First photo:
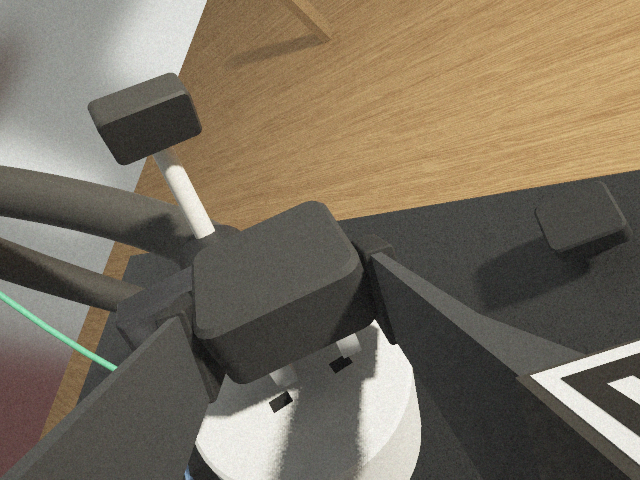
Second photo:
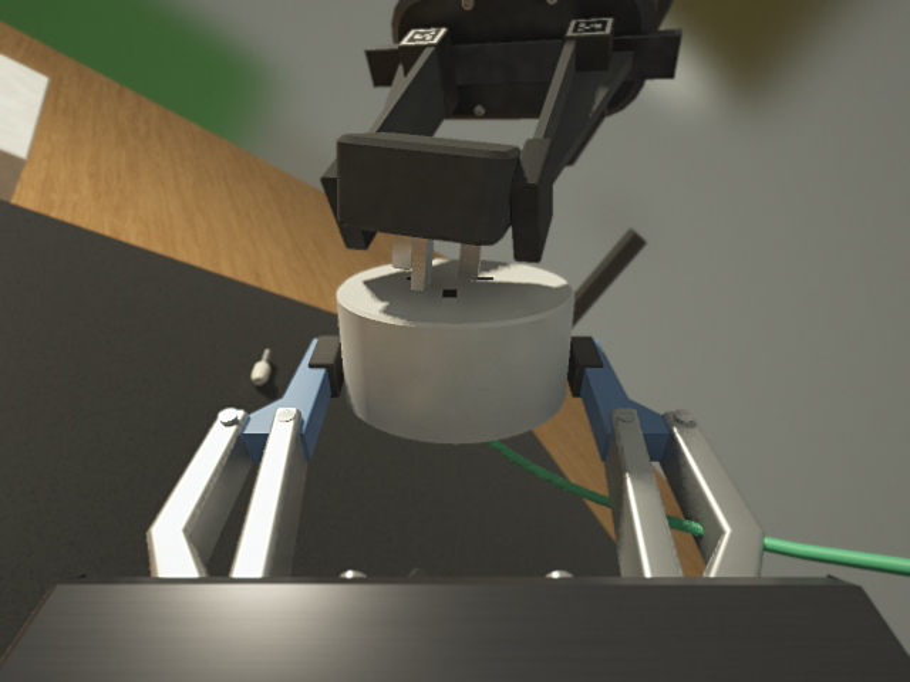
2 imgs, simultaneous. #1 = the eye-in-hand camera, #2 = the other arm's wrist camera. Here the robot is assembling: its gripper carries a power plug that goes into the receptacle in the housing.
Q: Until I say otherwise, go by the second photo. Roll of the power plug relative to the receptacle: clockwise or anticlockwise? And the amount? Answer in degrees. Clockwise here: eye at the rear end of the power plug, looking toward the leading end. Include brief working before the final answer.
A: Across its leading end, its midline runs from (384, 274) to (472, 287)
Matched to the receptacle, that would run from (381, 277) to (473, 284)
So it's rolled about 12° clockwise
=> Clockwise, 12 deg

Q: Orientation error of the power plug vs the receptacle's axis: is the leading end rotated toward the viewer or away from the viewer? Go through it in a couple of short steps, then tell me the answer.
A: If it were straight, the power plug would be seen about 75° from end-on
It's seen about 72° from end-on
Its rear end leans 75 - 72 = 3° toward the viewer, so its leading end points away from the viewer
=> Away

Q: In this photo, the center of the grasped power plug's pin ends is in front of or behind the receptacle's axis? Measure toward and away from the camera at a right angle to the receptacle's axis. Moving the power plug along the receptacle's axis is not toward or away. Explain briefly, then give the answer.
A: The second photo: leading end at (427, 280), receptacle at (450, 286)
The first photo: leading end at (312, 343), receptacle at (298, 361)
Let g be the gap along the axis, d the offset away from the second photo's camera, and s the offset to the right in the second photo
s ≈ -6.9 mm
In the second photo it looks 1.7 mm out along the axis: 0.96 g + 0.27 d + 0.01 s = 1.7
In the first photo it looks 3.3 mm out along the axis: 0.63 g - 0.77 d - 0.13 s = 3.3
Solving: g = 2.2 mm, d = -1.3 mm
=> In front
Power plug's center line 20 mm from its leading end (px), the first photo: (290, 304)
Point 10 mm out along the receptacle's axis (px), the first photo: (289, 342)
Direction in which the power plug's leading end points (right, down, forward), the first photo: [0.33, 0.75, 0.57]
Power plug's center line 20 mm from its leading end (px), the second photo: (431, 215)
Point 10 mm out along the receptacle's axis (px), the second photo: (449, 254)
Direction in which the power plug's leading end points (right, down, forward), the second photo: [-0.08, 0.91, 0.41]
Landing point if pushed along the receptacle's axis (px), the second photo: (427, 287)
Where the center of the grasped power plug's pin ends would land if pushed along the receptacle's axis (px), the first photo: (313, 347)

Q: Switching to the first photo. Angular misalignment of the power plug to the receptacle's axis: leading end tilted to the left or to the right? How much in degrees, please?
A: Right, 5 deg
